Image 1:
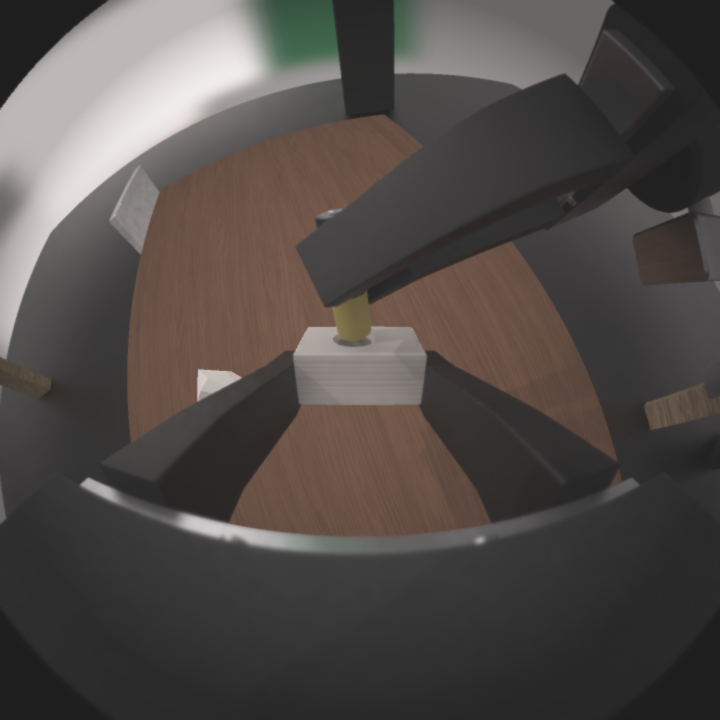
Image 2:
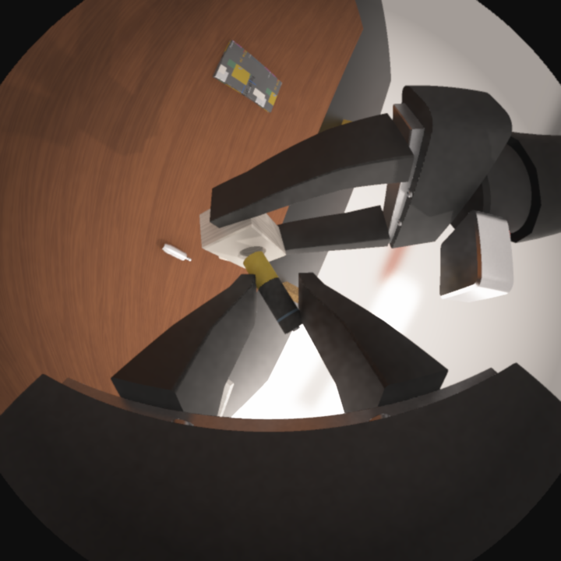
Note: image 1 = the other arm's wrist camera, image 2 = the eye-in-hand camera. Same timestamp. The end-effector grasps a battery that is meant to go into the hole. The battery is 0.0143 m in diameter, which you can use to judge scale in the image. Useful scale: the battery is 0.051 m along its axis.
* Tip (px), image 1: (354,331)
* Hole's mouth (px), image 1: (354,338)
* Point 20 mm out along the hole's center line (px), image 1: (353,292)
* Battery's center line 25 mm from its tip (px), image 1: (345,278)
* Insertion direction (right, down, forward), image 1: [0.00, 0.90, 0.43]
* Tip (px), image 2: (252,257)
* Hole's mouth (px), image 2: (251,253)
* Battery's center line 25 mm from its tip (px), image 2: (273,291)
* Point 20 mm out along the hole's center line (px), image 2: (258,283)
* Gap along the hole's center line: 3 mm
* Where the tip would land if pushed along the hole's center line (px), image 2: (251,253)
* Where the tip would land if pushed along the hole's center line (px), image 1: (354,338)
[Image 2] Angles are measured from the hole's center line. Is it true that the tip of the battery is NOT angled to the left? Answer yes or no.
no
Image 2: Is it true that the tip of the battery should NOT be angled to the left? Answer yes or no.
yes
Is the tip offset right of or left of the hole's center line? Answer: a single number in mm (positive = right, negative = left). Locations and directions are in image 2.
0
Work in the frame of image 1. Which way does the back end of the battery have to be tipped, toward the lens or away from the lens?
Away from the lens
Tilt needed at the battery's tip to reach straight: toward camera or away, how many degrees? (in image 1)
Toward, 16°
